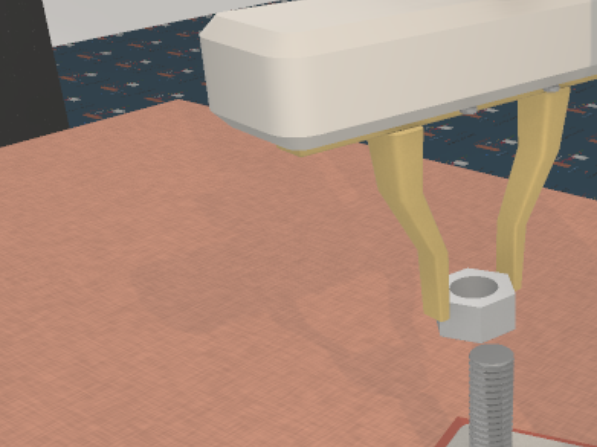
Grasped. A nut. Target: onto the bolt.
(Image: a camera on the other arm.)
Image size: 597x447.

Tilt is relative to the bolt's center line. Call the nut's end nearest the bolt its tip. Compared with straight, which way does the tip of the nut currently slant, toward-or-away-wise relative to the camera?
Away from the camera
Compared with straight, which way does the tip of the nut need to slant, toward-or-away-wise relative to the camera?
Toward the camera
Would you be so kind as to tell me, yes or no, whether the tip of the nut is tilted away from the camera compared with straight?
Yes
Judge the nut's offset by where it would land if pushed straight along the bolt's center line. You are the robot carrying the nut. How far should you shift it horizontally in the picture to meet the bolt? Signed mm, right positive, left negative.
+6 mm
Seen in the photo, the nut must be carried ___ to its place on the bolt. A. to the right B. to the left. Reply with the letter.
A
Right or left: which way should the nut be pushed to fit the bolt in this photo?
It should be pushed to the right.
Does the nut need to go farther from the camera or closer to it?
Closer to the camera, by 7 mm.
